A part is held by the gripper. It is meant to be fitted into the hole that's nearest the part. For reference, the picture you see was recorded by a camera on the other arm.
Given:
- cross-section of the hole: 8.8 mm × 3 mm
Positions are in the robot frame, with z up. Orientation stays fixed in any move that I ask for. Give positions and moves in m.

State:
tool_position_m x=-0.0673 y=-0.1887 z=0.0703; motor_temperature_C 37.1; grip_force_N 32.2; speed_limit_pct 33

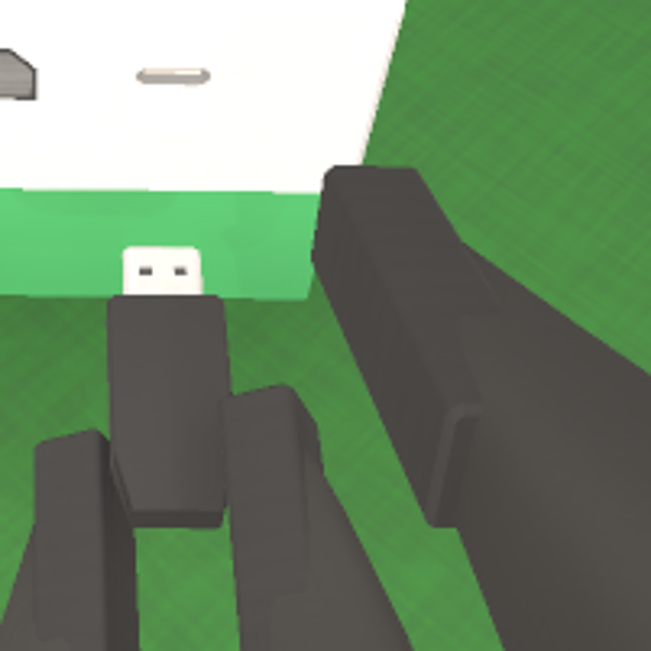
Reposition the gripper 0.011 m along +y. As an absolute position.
x=-0.0673 y=-0.1777 z=0.0703
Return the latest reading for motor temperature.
37.1 C
